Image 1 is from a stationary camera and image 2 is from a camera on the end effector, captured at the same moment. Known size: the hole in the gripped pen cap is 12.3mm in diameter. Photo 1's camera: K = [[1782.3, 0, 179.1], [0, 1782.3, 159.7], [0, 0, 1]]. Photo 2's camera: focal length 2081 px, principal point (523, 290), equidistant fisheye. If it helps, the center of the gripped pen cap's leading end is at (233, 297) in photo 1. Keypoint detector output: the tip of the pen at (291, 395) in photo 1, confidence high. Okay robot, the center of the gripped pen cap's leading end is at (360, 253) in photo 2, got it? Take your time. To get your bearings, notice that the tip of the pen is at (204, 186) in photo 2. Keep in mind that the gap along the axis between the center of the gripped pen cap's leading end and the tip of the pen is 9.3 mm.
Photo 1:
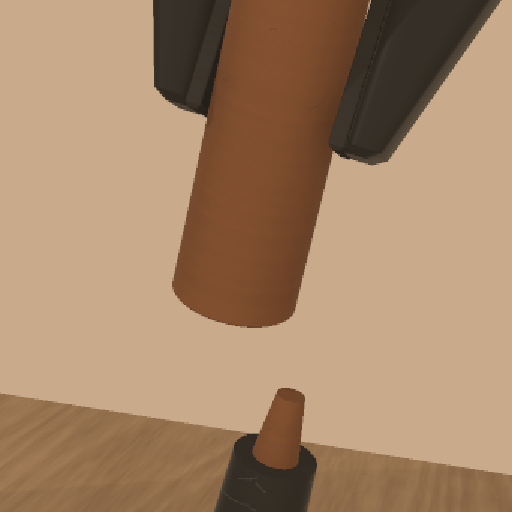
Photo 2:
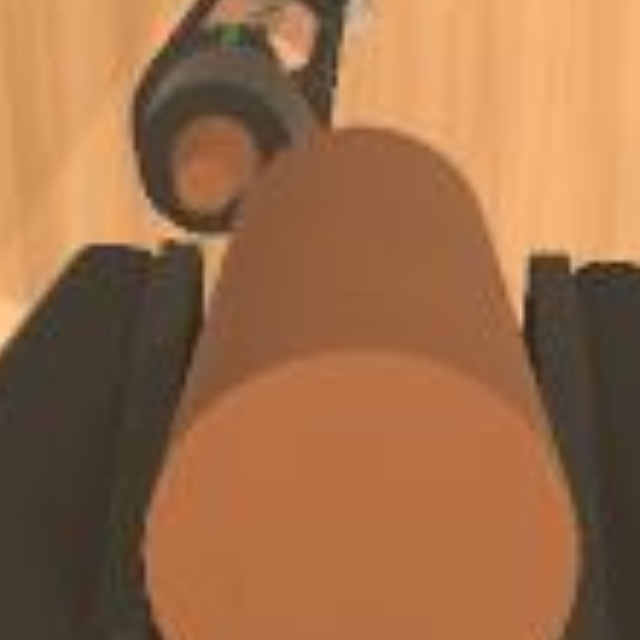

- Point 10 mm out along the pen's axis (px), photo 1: (310, 322)
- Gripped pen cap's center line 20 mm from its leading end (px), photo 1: (266, 148)
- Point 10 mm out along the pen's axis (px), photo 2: (189, 221)
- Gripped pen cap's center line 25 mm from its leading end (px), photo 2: (360, 365)
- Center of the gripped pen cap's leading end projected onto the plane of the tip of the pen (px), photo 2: (361, 218)
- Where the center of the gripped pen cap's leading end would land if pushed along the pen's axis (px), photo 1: (217, 364)
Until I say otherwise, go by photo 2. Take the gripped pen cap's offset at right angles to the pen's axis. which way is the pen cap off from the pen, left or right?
right
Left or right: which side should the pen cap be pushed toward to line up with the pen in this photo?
left
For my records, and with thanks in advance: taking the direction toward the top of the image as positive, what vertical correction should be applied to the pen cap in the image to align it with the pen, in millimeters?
+2.2 mm
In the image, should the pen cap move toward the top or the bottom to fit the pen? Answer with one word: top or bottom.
top
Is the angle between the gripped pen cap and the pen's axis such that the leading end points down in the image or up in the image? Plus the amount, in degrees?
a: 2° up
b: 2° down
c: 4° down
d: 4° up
b
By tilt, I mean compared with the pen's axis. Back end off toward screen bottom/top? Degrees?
Toward screen top, 2°
